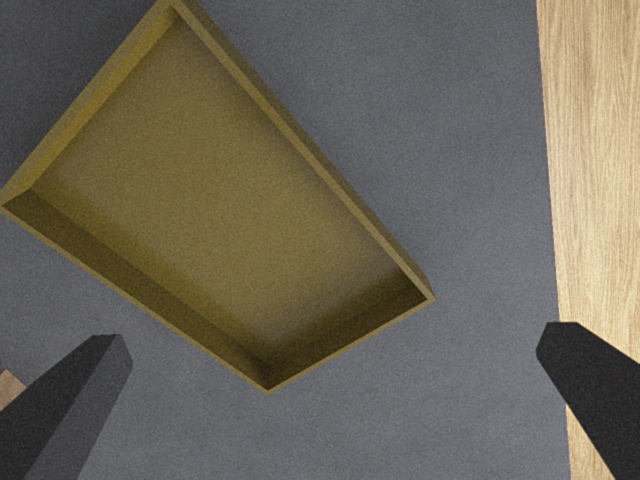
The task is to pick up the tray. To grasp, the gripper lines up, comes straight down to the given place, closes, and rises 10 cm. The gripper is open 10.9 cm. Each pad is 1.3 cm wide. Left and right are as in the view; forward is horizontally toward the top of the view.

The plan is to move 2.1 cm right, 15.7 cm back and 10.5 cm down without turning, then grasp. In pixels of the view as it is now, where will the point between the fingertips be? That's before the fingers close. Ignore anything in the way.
(351, 382)

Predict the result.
A finger hits the tray on the way in.
